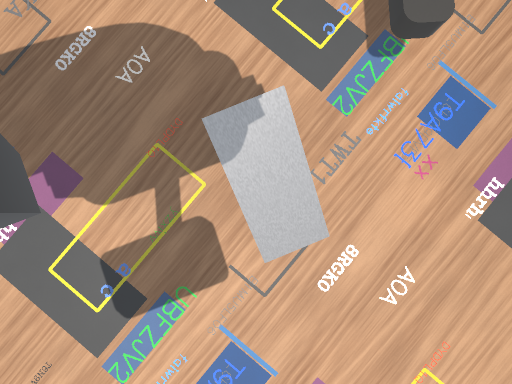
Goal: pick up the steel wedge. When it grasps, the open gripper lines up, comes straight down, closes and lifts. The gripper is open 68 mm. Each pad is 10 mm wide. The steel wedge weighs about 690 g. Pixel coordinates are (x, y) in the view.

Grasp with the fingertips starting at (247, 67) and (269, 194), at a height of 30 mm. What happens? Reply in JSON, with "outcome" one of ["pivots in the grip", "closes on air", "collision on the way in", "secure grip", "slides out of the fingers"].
{"outcome": "slides out of the fingers"}
